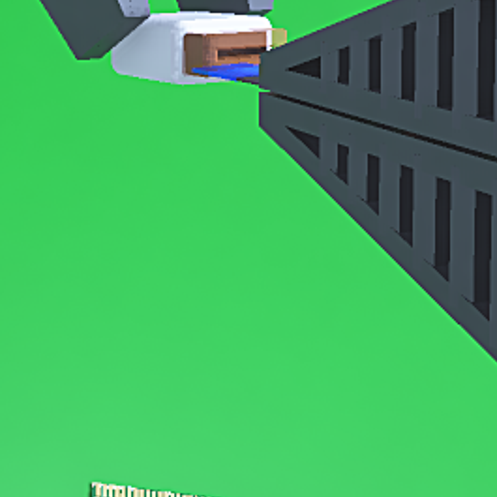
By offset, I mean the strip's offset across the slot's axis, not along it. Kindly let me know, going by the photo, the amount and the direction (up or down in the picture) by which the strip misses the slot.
Down, 2 mm
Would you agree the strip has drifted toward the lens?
Yes
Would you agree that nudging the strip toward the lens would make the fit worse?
Yes
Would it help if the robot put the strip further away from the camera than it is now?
Yes
